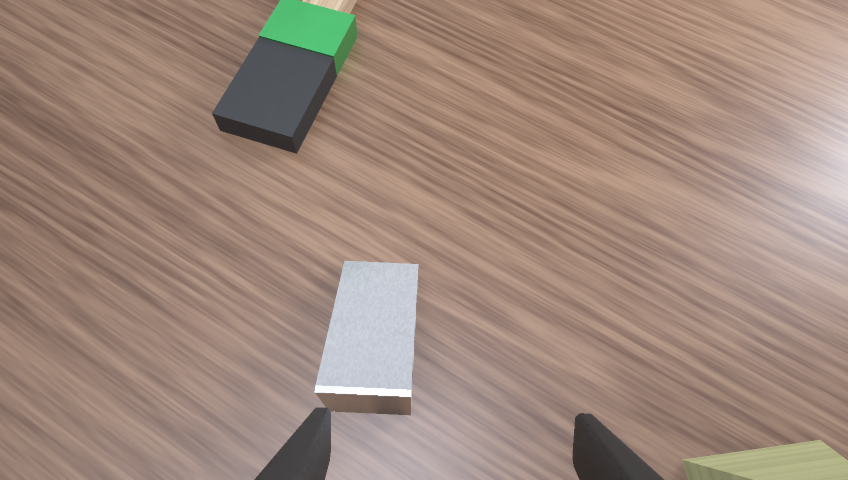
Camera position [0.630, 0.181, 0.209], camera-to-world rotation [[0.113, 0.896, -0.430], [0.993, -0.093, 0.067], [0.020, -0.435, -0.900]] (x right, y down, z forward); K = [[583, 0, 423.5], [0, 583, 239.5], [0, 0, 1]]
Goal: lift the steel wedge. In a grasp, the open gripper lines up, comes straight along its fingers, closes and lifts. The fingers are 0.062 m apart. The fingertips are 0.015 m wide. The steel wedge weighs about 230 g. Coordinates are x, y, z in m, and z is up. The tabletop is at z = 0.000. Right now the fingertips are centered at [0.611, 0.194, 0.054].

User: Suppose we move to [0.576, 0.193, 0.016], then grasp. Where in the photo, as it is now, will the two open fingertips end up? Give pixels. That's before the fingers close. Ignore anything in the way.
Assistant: [337, 340] and [520, 344]

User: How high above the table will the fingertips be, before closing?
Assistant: 0.016 m

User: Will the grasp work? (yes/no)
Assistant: no
